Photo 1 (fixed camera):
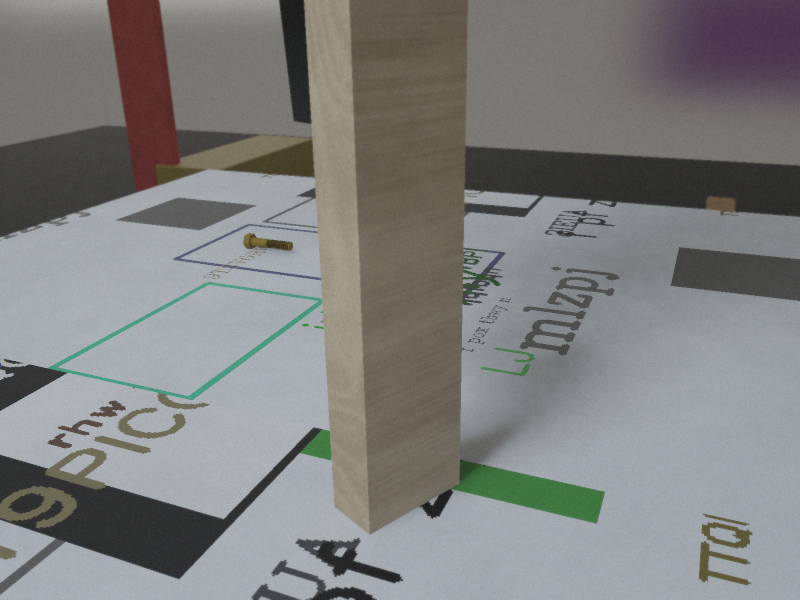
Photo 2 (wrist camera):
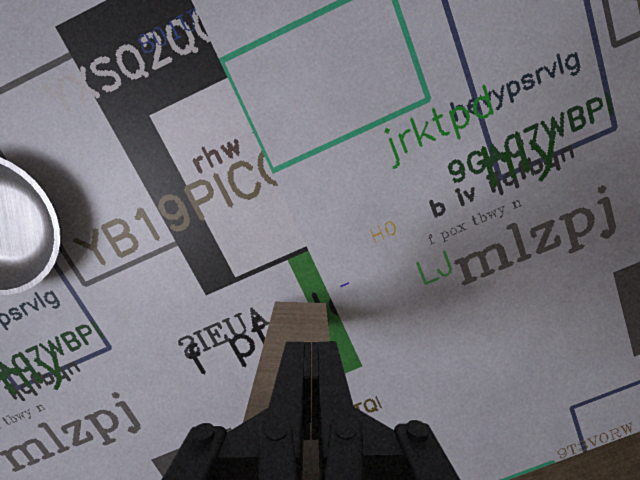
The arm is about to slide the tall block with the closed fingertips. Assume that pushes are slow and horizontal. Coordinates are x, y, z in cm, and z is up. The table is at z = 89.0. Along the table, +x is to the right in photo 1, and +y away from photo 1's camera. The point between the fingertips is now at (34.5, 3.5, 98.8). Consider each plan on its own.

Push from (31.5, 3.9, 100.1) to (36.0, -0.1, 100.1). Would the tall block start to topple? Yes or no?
Yes

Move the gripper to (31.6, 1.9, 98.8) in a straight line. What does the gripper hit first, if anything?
Nothing
